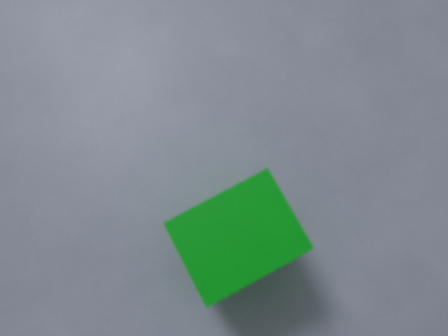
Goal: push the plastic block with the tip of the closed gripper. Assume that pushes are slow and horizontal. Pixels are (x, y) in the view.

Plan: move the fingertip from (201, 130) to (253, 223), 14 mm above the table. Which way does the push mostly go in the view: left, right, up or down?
down

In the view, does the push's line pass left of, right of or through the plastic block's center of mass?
Right of it

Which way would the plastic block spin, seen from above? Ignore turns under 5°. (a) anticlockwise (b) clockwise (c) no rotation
b
